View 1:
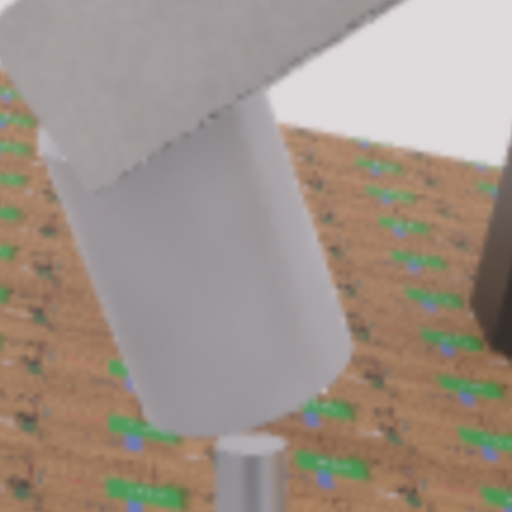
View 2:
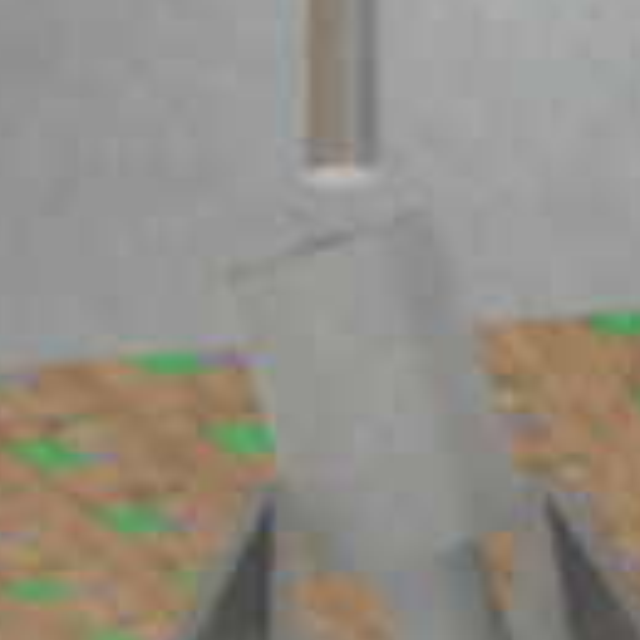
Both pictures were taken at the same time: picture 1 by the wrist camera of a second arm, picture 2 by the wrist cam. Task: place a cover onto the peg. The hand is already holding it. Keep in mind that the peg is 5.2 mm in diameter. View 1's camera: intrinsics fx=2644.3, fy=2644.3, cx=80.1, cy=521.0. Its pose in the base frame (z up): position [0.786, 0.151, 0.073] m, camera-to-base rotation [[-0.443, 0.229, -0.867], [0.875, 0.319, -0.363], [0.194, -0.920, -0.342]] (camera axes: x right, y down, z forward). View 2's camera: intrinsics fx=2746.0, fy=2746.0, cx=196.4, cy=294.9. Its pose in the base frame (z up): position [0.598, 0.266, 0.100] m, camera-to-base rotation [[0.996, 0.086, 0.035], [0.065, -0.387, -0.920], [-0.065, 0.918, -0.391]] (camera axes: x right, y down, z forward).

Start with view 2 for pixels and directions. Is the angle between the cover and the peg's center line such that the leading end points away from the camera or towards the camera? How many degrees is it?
14° towards
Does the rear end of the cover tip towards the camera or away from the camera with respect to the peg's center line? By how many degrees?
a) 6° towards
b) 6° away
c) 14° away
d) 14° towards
c
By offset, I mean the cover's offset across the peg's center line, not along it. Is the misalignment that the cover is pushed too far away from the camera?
Yes
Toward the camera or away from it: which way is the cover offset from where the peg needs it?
Away
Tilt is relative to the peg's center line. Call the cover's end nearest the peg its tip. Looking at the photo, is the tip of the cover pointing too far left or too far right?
It's pointing too far left.
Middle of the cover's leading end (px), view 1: (248, 377)
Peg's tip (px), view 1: (250, 443)
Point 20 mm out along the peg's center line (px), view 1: (253, 169)
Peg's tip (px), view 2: (344, 176)
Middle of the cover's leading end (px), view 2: (325, 240)
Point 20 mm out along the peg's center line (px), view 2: (345, 454)
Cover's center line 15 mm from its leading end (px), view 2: (389, 441)
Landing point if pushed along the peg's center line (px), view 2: (325, 178)
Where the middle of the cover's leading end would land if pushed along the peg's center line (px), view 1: (247, 437)
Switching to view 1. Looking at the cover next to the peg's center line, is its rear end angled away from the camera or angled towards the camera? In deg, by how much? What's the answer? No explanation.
13° towards
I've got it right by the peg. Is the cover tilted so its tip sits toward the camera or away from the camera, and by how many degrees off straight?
Tip away from the camera, 13°
